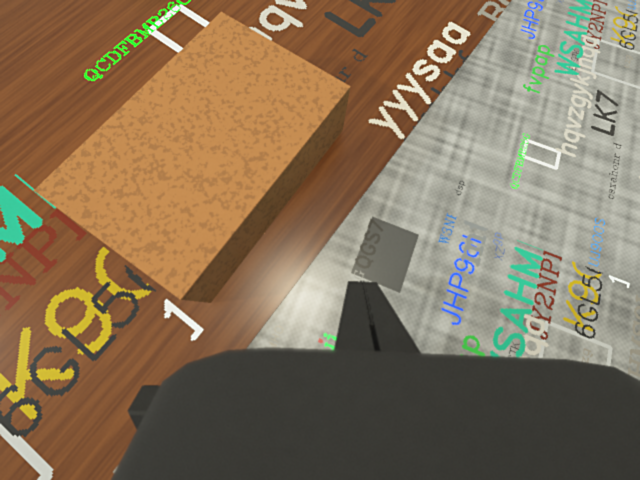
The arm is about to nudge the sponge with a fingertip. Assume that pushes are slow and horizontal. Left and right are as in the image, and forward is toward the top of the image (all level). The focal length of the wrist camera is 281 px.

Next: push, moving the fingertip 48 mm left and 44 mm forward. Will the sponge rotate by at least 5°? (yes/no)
no

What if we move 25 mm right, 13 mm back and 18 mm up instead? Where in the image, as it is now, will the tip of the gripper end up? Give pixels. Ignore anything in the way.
(461, 324)
